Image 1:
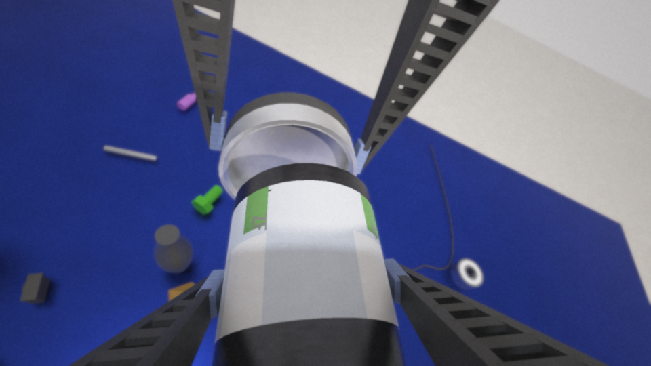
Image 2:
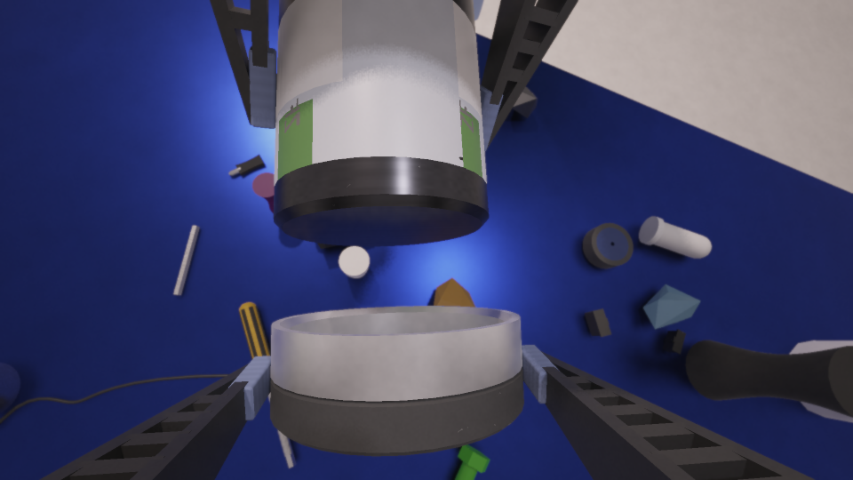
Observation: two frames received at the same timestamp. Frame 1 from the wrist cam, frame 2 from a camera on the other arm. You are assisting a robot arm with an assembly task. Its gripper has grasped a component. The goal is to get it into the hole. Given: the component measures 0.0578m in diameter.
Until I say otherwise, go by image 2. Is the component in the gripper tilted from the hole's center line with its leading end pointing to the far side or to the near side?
near side

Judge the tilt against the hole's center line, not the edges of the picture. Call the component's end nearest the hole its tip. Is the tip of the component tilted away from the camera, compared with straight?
No

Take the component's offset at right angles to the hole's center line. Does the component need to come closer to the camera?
No.

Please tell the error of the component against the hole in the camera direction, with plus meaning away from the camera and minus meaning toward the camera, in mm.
-9.1 mm

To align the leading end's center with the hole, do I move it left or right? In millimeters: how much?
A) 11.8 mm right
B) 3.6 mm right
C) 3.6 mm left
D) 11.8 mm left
B

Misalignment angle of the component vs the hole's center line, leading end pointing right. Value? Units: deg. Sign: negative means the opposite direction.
1
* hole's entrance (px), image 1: (290, 177)
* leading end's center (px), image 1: (303, 203)
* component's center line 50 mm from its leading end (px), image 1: (308, 328)
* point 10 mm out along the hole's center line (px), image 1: (290, 191)
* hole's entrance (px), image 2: (398, 316)
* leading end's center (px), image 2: (385, 231)
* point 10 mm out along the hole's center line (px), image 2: (398, 282)
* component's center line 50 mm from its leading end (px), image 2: (380, 68)
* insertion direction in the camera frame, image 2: [0.02, 1.00, -0.09]
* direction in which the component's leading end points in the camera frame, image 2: [0.04, 0.98, -0.17]
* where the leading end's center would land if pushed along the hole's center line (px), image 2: (386, 320)
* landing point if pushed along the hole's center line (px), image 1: (301, 165)

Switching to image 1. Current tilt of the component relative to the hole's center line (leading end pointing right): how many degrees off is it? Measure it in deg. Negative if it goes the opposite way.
0
